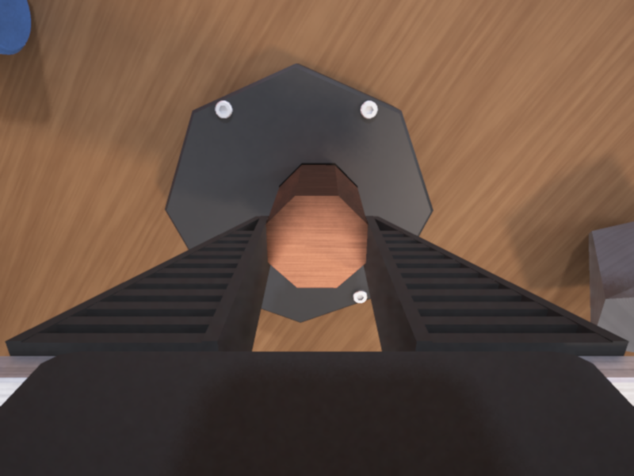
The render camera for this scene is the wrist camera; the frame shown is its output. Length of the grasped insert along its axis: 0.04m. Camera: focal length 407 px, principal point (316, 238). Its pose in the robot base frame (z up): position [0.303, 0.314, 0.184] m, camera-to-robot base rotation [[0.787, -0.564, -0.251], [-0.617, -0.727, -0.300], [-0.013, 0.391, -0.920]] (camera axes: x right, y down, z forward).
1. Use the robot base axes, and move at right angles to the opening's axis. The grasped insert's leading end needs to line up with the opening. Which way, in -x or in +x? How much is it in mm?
0 mm

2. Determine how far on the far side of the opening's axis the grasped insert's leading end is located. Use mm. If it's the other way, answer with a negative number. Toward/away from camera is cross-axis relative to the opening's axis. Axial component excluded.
0

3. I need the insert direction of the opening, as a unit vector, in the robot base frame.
[0.00, 0.00, -1.00]

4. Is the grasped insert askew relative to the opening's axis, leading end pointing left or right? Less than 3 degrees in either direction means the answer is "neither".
neither

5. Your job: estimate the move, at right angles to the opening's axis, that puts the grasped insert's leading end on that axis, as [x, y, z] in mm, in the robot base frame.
[-0.1, 0.0, 0.0]

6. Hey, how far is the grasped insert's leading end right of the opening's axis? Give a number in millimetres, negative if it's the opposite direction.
0

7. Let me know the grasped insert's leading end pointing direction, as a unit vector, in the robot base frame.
[0.00, 0.00, -1.00]
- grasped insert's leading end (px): (318, 203)
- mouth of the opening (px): (318, 201)
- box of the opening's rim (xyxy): [279, 162, 357, 237]
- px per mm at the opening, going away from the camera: 2.3
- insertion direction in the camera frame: [0.01, -0.39, 0.92]
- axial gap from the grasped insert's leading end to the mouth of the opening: 3 mm
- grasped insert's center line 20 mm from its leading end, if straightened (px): (317, 220)
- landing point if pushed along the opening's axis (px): (318, 201)
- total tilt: 0 degrees
